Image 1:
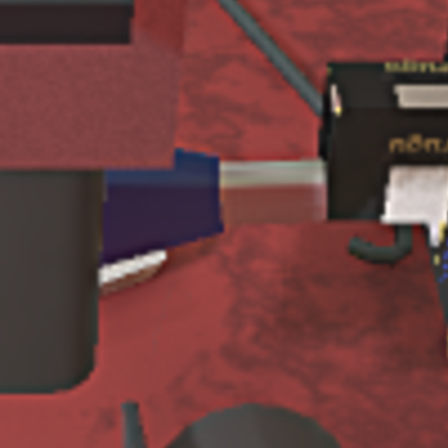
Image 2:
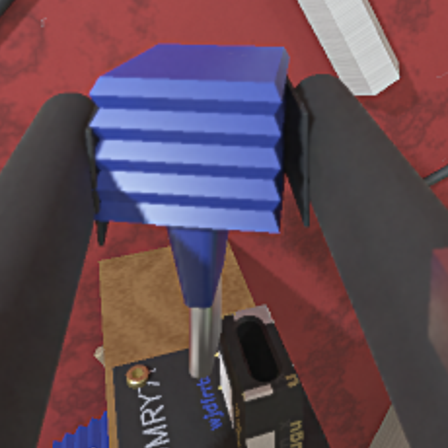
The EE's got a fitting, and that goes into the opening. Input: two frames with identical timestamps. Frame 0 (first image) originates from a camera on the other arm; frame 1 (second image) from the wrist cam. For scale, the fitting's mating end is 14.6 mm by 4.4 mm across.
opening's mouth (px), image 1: (324, 142)
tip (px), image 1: (325, 191)
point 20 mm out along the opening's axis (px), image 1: (187, 142)
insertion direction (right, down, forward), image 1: [1.00, -0.01, 0.08]
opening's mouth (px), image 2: (256, 346)
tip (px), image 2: (205, 352)
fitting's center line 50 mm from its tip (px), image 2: (205, 103)
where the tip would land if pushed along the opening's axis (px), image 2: (205, 357)
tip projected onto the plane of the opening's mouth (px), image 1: (333, 191)

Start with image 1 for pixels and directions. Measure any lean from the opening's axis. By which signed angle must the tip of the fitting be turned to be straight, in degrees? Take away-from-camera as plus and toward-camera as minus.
+8°

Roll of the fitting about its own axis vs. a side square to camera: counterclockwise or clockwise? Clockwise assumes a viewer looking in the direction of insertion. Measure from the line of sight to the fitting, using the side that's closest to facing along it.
counterclockwise

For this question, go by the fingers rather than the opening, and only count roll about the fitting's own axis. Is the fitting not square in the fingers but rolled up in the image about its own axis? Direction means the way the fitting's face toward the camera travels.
no

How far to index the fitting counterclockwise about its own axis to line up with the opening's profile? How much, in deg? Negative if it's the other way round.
+23

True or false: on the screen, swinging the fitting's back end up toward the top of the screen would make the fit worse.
False

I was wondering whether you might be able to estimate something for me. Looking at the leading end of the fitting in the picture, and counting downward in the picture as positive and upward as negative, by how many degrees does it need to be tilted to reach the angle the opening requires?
+2°

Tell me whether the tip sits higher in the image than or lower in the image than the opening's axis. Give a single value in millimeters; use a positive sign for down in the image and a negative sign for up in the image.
+7

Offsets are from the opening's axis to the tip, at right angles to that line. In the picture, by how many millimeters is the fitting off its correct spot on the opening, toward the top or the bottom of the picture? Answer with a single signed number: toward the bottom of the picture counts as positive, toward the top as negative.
+7 mm

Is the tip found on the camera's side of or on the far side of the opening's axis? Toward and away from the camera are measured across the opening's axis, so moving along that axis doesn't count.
camera's side

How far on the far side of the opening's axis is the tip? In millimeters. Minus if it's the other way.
-8
